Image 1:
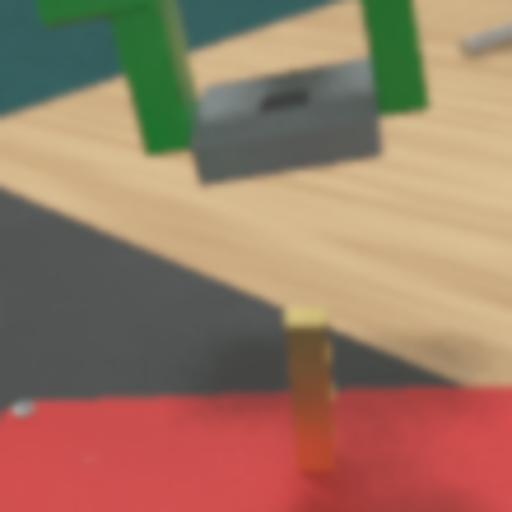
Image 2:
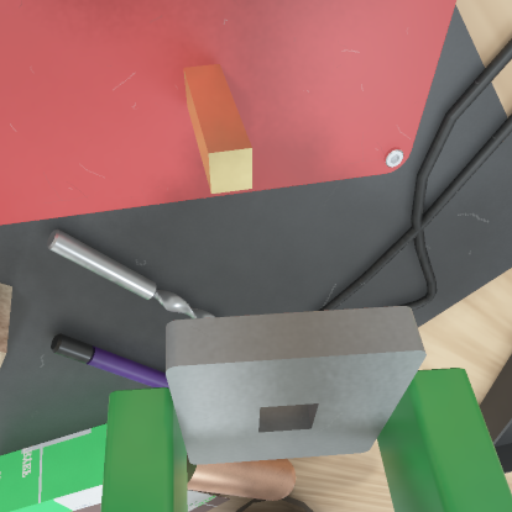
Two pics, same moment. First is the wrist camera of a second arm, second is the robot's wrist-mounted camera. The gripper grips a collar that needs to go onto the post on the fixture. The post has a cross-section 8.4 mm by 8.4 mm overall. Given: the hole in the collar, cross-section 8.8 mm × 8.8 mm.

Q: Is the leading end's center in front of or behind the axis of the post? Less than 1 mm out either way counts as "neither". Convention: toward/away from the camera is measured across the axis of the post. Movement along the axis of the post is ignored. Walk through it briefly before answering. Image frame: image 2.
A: Image 2: leading end at [281, 377], post at [231, 171]
Image 1: leading end at [292, 137], post at [306, 315]
Let g be the gap along the axis, d the offset away from image 2's camera, and s the offset to the right in image 2
s ≈ -2.4 mm
In image 2 it looks 31.6 mm out along the axis: 0.54 g + 0.84 d + 0.02 s = 31.6
In image 1 it looks 33.8 mm out along the axis: 0.89 g - 0.44 d + 0.09 s = 33.8
Solving: g = 43.1 mm, d = 9.9 mm
Final answer: behind
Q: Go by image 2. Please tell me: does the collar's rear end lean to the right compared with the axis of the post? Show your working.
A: Leading end at [281, 377]
10 mm back along its center line: [289, 432]
If it were straight, that would be at [297, 429]
The difference has a component of 8.6 px to the left
At about 6.51 px/mm, that's 8.6 / 6.51 = 1.3 mm
Its rear end leans asin(1.3 / 10) = 7° that way, so its leading end points to the right
Final answer: no
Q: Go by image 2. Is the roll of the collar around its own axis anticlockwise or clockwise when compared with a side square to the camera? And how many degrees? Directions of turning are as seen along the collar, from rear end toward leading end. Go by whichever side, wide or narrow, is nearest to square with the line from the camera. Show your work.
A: Across its leading end, its midline runs from [179, 384] to [382, 370]
Square to the camera, that would run from [182, 391] to [385, 363]
So it's rolled about 8° clockwise
Final answer: clockwise, 8 degrees
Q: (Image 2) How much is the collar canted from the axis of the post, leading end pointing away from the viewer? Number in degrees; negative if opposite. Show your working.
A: Leading end at [281, 377]
10 mm back along its center line: [289, 432]
If it were straight, that would be at [297, 429]
The difference has a component of 0.6 px away from the viewer
At about 2.88 px/mm, that's 0.6 / 2.88 = 0.2 mm
Its rear end leans asin(0.2 / 10) = 1° that way, so its leading end points toward the viewer
Final answer: -1
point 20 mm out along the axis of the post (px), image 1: [300, 227]
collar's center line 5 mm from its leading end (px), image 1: [287, 113]
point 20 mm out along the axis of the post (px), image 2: [252, 237]
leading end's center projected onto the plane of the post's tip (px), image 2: [232, 216]
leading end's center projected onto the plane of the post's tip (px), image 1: [306, 338]
